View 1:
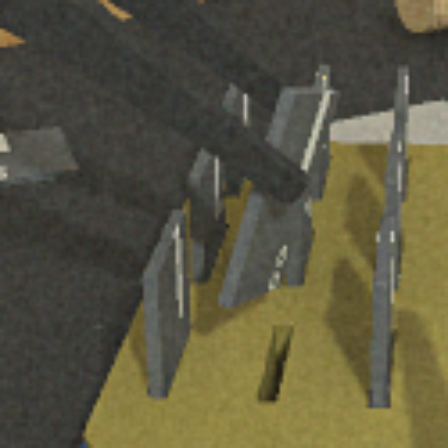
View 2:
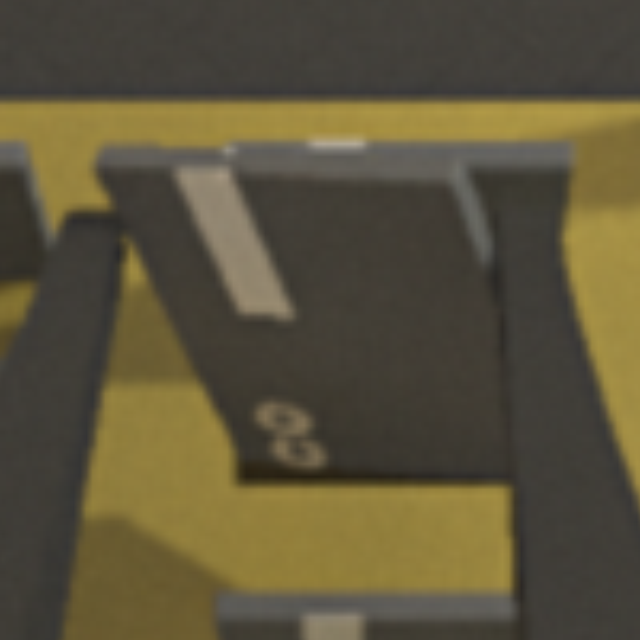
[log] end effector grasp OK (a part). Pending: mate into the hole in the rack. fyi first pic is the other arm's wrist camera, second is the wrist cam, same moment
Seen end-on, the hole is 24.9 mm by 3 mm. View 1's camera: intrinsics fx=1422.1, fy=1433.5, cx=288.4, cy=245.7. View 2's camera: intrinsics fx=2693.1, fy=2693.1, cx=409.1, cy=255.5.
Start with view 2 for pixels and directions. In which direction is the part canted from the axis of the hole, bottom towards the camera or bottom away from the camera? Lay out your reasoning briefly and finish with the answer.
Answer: Bottom at x=401, y=463
30 mm back along its center line: x=281, y=183
If it were straight, that would be at x=400, y=295
The difference has a component of 127.8 px away from the camera
At about 15.14 px/mm, that's 127.8 / 15.14 = 8.4 mm
Its top leans asin(8.4 / 30) = 16° that way, so its bottom points towards the camera
Final answer: Towards
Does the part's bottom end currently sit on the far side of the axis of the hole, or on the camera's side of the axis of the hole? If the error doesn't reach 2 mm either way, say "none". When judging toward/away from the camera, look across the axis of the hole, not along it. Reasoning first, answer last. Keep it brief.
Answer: View 2: bottom at x=401, y=463, hole at x=401, y=466
View 1: bottom at x=250, y=295, hole at x=275, y=360
Let g be the gap along the axis, d the offset away from view 2's camera, and s the offset to the right in view 2
s ≈ 0.1 mm
In view 2 it looks 0.2 mm out along the axis: 0.33 g + 0.94 d = 0.2
In view 1 it looks 9.7 mm out along the axis: 0.87 g - 0.06 d - 0.48 s = 9.7
Solving: g = 11.0 mm, d = -3.6 mm
Final answer: Camera's side
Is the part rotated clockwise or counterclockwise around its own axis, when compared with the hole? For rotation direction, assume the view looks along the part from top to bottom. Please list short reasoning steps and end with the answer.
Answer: Across its bottom, its midline runs from x=244, y=449 to x=566, y=477
Matched to the hole, that would run from x=236, y=482 to x=571, y=443
So it's rolled about 14° clockwise
Final answer: Clockwise
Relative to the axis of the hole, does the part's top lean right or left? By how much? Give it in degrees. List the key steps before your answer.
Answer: Bottom at x=401, y=463
30 mm back along its center line: x=281, y=183
If it were straight, that would be at x=400, y=295
The difference has a component of 120.1 px left
At about 16.59 px/mm, that's 120.1 / 16.59 = 7.2 mm
Its top leans asin(7.2 / 30) = 14° that way, so its bottom points right
Final answer: 14° left
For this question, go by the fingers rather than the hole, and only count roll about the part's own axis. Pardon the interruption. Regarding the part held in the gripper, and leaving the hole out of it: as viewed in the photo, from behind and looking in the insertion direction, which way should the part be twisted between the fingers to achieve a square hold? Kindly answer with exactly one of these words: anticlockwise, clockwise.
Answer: anticlockwise
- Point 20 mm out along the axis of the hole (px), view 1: x=273, y=240
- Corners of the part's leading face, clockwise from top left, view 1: x=217, y=304, x=268, y=282, x=280, y=287, x=230, y=309
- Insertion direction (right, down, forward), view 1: [0.01, 0.91, 0.41]
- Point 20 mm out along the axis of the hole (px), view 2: x=400, y=367
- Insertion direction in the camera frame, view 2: [0.00, 0.40, 0.92]
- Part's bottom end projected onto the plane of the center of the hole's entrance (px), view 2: x=402, y=512
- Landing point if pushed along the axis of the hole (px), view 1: x=252, y=359
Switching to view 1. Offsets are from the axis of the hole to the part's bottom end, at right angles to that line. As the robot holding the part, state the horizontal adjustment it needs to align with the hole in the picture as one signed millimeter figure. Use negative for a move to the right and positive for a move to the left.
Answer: -3.6 mm
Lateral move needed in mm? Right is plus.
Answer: 3.6 mm
